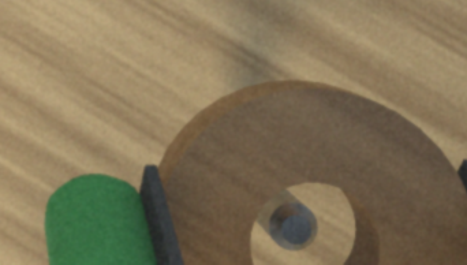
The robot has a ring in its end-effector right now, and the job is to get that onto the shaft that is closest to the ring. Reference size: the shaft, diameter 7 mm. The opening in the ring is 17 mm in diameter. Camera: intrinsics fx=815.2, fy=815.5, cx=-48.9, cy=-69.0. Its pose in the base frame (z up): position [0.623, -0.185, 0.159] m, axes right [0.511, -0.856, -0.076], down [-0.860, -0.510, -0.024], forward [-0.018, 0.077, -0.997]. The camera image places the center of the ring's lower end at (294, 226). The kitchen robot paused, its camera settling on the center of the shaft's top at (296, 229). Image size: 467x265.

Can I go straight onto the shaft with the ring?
Yes. It's lined up and straight, so push it straight on.
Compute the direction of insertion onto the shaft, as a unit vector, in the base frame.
[0.00, 0.00, -1.00]
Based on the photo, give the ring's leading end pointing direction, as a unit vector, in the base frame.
[0.00, 0.00, -1.00]
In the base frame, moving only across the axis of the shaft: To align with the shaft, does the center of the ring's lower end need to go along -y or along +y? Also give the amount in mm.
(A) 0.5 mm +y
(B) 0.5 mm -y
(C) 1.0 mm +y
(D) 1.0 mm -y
D
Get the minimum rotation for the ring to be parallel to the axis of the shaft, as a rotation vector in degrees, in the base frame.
[0, 0, 0]
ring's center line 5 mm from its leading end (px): (307, 238)
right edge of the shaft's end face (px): (311, 230)
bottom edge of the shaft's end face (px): (296, 244)
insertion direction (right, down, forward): [0.08, 0.02, 1.00]
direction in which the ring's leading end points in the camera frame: [0.07, 0.02, 1.00]
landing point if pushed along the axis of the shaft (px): (291, 223)
